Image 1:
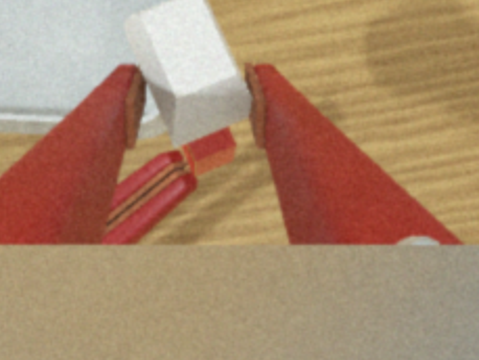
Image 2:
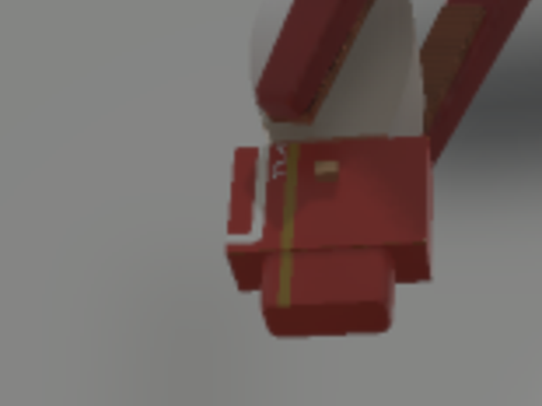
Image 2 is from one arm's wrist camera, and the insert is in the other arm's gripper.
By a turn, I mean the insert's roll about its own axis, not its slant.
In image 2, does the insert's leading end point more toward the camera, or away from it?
Toward
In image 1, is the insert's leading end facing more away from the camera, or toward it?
Away
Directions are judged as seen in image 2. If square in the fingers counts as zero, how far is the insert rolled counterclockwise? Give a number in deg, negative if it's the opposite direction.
-23.0
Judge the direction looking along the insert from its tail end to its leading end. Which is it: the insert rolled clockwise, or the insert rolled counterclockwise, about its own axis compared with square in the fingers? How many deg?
Counterclockwise, 23.0°
